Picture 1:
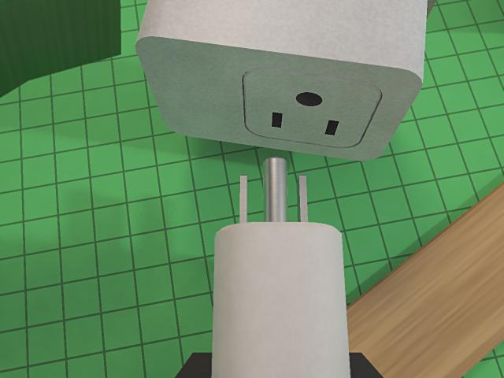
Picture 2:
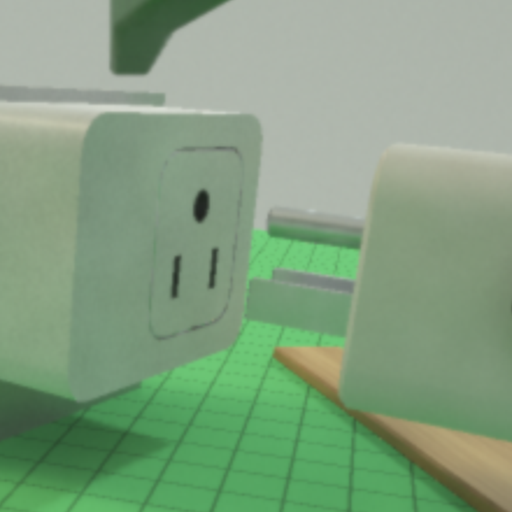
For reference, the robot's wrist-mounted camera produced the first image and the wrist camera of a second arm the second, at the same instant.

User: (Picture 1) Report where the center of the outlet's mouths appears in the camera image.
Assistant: [306, 113]
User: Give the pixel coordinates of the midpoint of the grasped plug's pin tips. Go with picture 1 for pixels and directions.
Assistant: [273, 170]
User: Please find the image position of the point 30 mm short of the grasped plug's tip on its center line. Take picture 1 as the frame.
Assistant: [275, 317]
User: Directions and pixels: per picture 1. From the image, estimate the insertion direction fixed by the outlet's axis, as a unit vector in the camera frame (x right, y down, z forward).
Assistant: [0.16, -0.93, 0.32]
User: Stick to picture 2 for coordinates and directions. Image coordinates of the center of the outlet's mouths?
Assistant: [198, 242]
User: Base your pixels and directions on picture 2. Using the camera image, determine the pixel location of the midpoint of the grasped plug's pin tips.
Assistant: [264, 259]
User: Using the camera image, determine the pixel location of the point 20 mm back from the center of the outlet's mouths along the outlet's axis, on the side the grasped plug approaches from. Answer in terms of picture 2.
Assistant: [311, 260]
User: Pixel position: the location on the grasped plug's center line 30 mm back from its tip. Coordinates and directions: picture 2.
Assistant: [469, 291]
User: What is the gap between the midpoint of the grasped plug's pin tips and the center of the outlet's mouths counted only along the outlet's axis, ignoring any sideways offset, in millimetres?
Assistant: 15 mm
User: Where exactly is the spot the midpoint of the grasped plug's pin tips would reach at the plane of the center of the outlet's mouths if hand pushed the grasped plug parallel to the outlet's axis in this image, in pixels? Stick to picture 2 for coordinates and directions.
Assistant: [182, 245]
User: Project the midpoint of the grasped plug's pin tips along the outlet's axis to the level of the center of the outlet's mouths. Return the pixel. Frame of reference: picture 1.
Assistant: [283, 110]
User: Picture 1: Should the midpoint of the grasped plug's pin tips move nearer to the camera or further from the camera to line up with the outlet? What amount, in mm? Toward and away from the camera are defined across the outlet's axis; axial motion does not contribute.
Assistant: 0 mm
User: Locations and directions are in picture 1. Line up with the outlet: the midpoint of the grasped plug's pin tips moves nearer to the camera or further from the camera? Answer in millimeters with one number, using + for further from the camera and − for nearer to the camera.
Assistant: 0
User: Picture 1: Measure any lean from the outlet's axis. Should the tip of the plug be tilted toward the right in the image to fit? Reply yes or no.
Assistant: yes
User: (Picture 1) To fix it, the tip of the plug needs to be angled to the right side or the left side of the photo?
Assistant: It needs to be angled to the right side.
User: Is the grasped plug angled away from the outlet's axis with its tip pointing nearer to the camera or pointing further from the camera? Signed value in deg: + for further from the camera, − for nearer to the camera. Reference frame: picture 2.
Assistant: -10
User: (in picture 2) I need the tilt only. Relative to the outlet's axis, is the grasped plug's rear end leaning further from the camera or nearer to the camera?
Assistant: Further
